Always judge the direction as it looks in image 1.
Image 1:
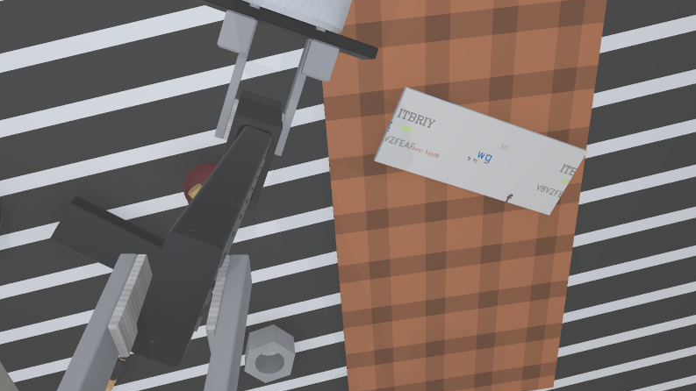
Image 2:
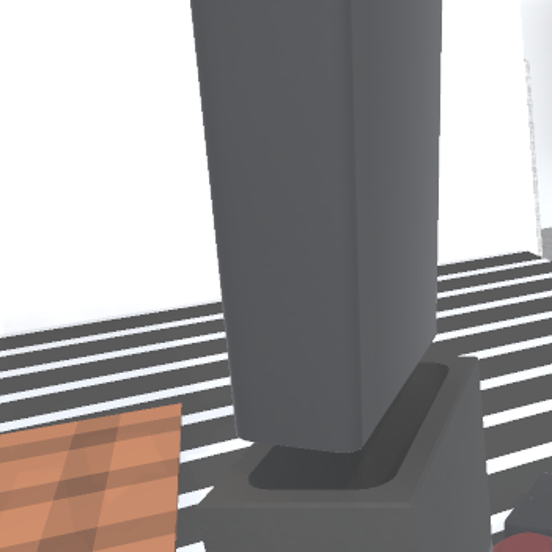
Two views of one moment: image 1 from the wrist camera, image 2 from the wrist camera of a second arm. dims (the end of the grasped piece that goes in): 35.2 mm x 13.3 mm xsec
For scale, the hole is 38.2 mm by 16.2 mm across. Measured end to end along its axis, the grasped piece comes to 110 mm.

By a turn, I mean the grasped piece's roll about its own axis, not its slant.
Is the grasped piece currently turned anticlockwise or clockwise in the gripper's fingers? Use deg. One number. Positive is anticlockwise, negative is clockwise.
-22
